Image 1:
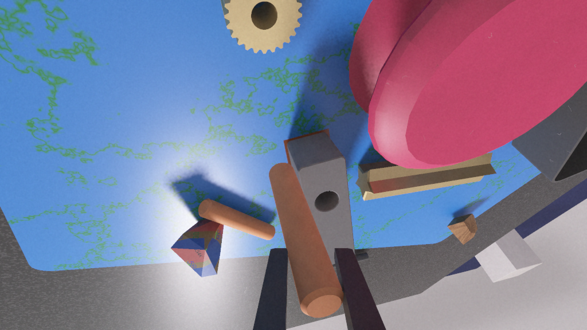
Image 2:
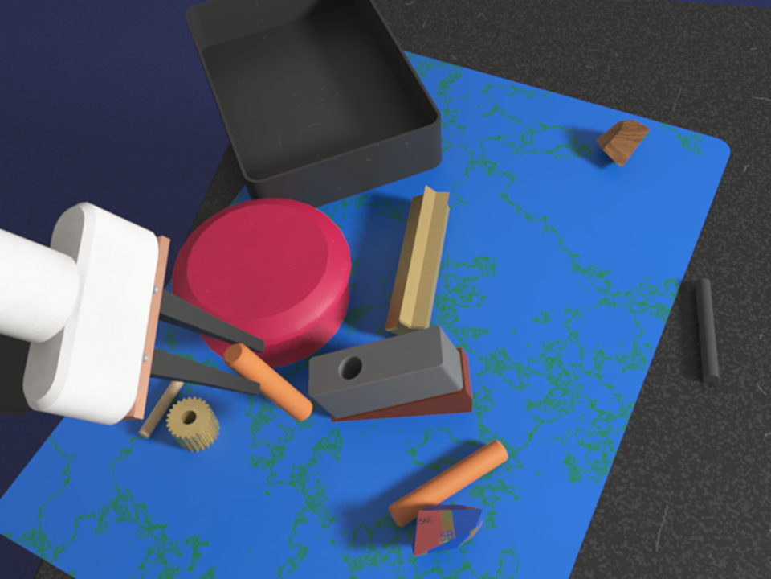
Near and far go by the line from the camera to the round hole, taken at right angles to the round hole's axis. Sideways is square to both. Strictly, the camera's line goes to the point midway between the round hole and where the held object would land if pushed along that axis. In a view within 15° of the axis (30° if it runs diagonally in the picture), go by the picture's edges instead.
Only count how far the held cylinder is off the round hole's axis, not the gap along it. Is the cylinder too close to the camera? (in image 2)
No.
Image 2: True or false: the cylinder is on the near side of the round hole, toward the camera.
False
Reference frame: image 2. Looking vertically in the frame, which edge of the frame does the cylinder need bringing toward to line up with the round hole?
The top edge
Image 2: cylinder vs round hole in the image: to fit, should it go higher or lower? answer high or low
high
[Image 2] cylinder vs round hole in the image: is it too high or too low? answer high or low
low
